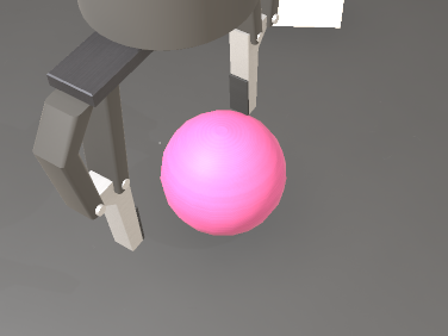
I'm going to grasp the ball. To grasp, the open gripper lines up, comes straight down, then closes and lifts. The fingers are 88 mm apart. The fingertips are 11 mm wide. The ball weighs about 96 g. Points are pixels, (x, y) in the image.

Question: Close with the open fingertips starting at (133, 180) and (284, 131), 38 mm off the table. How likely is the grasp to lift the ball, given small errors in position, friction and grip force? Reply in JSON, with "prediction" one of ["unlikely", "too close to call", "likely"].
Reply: {"prediction": "likely"}
